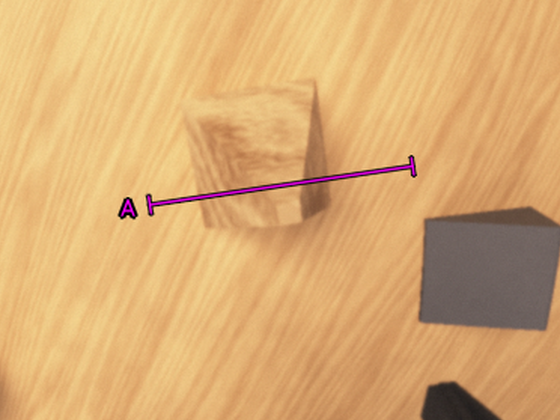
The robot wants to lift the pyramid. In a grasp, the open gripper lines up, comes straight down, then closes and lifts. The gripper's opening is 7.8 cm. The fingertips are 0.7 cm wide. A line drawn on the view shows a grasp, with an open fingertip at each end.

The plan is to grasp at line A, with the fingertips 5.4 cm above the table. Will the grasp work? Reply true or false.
true
